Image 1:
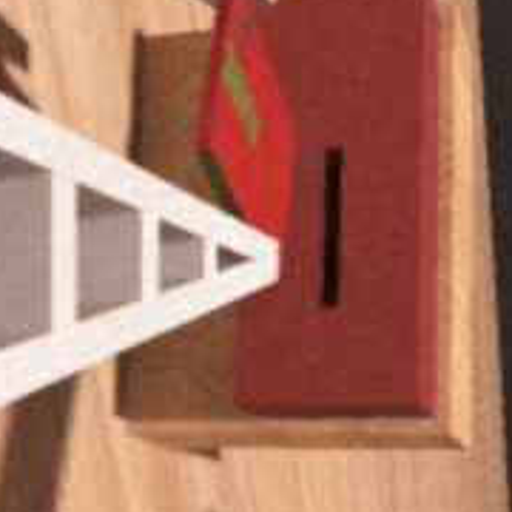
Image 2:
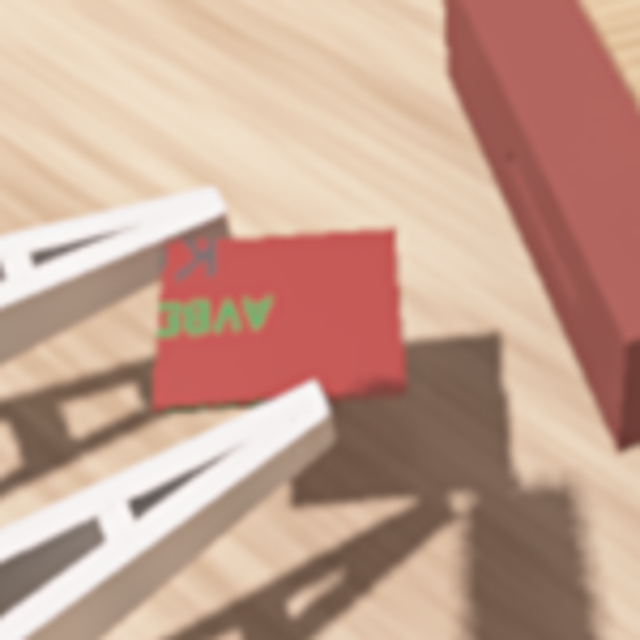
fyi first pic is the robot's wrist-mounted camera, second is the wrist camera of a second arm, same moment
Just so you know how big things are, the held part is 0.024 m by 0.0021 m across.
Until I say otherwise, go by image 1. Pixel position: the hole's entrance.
(330,226)
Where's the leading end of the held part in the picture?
(280,213)
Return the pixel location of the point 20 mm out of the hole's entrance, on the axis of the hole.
(294,185)
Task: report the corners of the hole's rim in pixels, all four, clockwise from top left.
(322,148), (342,147), (338,307), (317,308)
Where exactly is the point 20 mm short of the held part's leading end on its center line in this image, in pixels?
(243,123)
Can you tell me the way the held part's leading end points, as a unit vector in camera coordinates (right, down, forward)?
[0.24, 0.42, 0.88]
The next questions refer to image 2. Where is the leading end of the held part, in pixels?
(401,308)
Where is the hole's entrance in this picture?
(540,225)
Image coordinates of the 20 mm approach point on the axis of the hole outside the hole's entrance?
(402,272)
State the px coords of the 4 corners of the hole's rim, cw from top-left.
(507,148), (576,295), (576,308), (507,161)
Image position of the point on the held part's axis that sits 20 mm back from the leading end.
(249,319)
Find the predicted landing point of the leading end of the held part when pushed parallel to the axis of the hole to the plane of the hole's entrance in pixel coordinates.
(552,257)
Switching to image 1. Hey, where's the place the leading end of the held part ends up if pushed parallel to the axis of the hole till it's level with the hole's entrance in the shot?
(320,255)
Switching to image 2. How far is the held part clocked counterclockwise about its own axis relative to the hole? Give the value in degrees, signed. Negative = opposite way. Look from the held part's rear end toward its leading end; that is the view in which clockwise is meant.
0
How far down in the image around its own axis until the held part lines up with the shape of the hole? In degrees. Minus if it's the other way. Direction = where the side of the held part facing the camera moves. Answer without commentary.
0
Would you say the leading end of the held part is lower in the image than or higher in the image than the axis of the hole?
lower
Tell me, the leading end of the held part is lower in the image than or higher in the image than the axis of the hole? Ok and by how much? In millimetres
4.4 mm lower
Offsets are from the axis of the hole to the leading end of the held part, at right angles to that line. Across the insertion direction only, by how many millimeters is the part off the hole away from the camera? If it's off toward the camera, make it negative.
-1.0 mm
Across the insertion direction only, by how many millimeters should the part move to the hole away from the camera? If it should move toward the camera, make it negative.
+1.0 mm
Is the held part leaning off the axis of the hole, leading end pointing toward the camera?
yes
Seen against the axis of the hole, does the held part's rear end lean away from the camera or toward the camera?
away
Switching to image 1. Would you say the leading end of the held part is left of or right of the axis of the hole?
left
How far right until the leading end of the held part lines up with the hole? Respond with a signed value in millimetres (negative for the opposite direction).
1.5
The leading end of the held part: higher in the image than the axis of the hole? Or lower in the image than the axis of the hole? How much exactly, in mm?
4.3 mm lower
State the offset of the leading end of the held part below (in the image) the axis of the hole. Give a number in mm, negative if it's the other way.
4.3
